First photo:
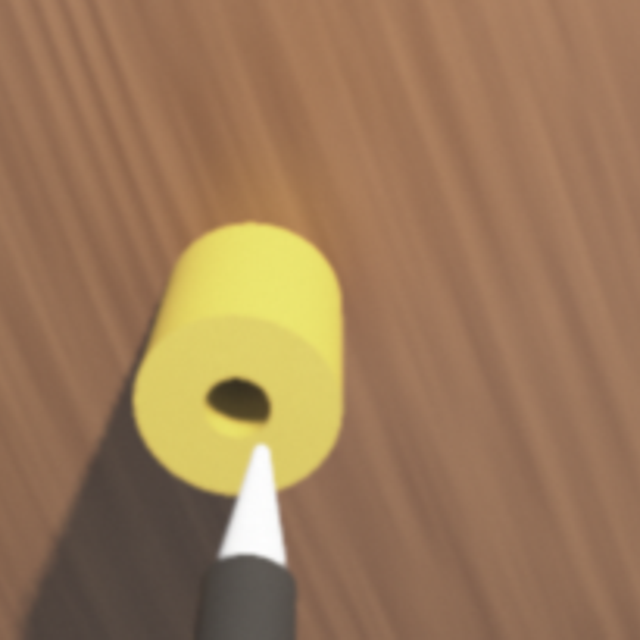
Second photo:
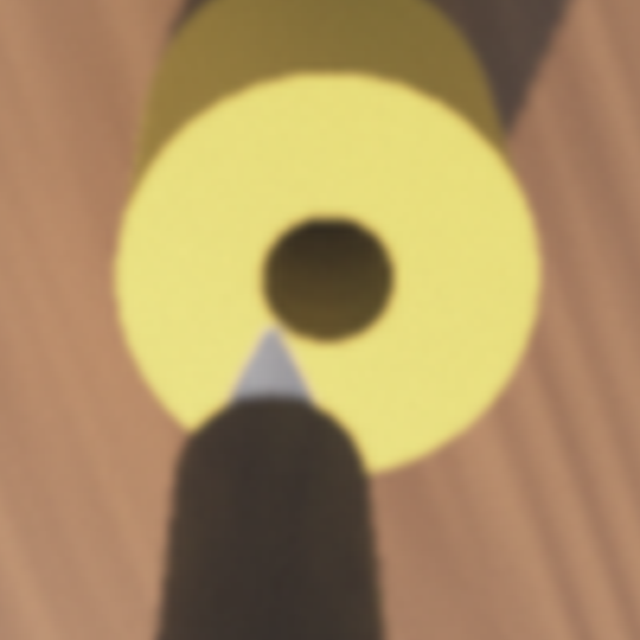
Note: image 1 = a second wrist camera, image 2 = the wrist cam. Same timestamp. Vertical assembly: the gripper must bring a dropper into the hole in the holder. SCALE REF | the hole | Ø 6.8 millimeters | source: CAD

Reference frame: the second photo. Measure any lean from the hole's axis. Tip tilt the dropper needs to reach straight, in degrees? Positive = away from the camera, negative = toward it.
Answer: -4°

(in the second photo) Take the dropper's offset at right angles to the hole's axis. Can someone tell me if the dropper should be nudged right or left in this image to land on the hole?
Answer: It should be nudged right.

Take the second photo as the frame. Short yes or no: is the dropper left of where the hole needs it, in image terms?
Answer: Yes
